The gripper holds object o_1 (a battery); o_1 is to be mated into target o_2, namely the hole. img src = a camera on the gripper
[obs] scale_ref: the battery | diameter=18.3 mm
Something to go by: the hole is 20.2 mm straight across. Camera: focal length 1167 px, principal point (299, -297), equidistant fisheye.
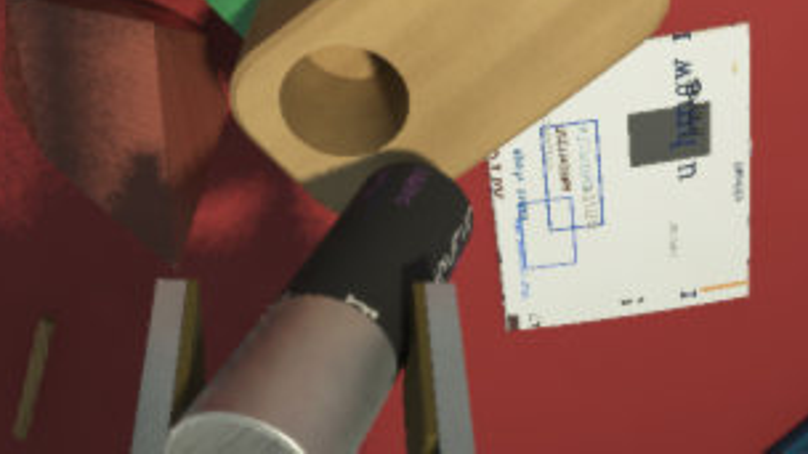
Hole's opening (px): (344, 102)
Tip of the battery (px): (414, 214)
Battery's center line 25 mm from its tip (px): (362, 297)
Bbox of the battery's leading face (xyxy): [357, 161, 473, 265]
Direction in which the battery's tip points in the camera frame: [0.36, -0.06, 0.93]
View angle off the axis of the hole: 30 deg
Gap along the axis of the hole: 10.1 mm
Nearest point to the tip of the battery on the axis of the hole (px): (339, 136)
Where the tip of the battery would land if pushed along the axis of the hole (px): (416, 178)

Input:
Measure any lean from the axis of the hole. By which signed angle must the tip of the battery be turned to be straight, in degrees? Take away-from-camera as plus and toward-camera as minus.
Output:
-6°

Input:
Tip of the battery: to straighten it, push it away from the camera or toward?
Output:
Toward

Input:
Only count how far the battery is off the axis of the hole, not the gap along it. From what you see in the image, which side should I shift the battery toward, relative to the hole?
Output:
The left

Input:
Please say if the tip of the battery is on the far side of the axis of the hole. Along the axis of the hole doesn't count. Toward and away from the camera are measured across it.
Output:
Yes

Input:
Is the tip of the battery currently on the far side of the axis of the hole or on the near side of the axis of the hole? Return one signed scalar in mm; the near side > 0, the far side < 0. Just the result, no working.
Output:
-13.1
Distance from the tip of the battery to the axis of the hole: 17.9 mm
